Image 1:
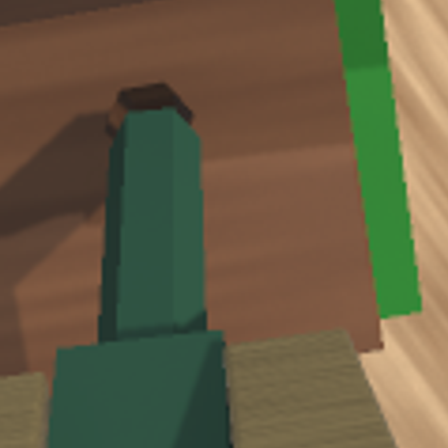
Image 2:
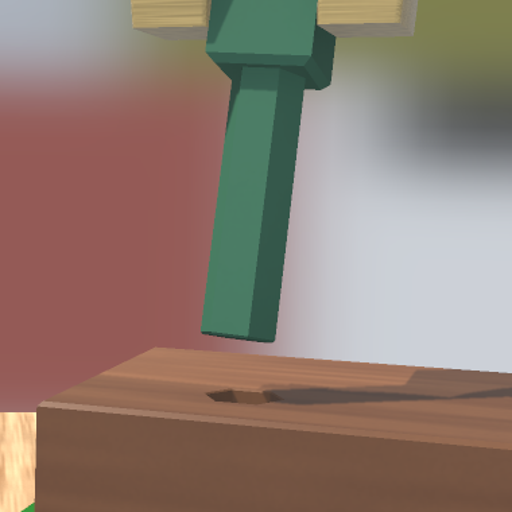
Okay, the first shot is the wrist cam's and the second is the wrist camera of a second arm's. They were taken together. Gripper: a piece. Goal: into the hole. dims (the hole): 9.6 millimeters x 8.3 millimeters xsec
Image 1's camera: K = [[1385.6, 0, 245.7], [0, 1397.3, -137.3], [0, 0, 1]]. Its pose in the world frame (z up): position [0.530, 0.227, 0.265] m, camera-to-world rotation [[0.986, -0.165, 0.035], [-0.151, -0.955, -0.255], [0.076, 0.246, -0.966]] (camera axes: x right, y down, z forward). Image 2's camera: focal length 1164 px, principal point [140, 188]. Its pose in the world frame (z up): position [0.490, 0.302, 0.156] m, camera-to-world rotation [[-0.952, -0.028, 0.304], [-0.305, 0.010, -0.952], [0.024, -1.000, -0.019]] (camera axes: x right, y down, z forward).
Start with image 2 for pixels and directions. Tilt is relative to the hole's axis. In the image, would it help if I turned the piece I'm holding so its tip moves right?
Yes

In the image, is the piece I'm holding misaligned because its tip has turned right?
No

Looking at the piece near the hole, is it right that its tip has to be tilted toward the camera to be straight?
No

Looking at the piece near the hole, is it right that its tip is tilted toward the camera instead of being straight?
Yes

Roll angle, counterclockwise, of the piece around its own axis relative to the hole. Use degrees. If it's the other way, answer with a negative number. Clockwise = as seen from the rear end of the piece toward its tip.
-2
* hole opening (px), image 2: [243, 396]
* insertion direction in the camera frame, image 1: [-0.08, -0.25, 0.97]

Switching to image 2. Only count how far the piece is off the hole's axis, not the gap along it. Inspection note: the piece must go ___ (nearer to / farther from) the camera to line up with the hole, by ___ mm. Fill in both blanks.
Farther from, 1 mm

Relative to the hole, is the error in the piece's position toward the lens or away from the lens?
Toward the lens
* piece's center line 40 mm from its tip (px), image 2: [275, 18]
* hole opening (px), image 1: [148, 123]
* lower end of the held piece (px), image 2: [237, 338]
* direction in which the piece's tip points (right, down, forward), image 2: [-0.13, 0.98, -0.14]
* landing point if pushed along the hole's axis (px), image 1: [154, 112]
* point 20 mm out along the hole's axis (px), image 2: [248, 230]
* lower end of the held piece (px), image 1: [155, 141]
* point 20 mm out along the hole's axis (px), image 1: [150, 215]
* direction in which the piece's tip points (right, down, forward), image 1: [-0.05, -0.43, 0.90]

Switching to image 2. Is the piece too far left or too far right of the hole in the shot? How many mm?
Left, 1 mm
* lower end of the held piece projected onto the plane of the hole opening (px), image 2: [235, 397]
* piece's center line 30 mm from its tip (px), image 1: [151, 367]

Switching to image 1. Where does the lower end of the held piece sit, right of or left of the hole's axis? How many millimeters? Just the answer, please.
right, 1 mm

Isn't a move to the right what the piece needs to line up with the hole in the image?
No
